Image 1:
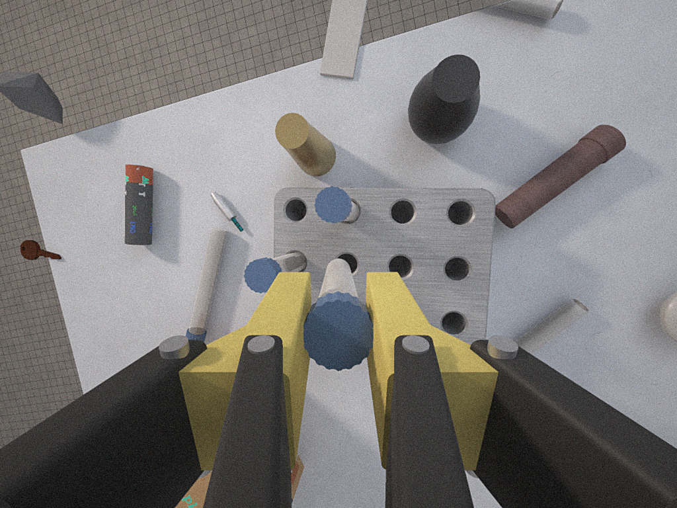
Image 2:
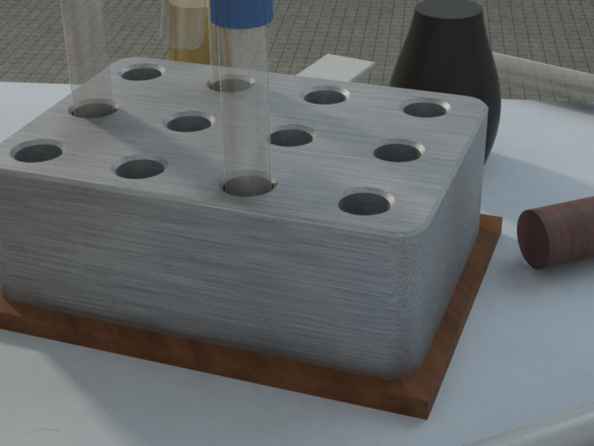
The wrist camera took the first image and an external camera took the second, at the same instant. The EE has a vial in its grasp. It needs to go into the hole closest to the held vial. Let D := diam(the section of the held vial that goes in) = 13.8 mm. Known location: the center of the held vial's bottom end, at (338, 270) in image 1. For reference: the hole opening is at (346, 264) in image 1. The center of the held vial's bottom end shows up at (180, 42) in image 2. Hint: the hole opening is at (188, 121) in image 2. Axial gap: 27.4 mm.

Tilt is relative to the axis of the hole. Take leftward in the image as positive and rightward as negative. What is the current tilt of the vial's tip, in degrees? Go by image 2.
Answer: 8°
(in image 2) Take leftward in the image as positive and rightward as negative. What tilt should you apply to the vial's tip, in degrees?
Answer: -8°
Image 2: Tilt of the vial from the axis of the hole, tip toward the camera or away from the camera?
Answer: away
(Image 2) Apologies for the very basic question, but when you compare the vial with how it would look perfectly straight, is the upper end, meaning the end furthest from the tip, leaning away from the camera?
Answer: No
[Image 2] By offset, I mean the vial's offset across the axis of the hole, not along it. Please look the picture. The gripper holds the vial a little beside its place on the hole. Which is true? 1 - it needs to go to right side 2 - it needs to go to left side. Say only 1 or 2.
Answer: 1
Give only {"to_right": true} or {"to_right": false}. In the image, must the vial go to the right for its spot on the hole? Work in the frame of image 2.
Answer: {"to_right": true}
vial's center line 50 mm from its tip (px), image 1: (338, 287)
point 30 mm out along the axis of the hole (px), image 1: (339, 271)
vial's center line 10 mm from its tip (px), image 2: (183, 12)
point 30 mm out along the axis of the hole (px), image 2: (183, 35)
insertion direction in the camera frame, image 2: [0.01, 0.87, 0.48]
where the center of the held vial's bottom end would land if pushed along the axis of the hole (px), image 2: (186, 120)
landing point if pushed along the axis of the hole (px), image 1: (344, 264)
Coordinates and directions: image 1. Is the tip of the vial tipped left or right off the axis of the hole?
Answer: left
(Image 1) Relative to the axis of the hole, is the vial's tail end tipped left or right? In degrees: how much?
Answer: right, 9°
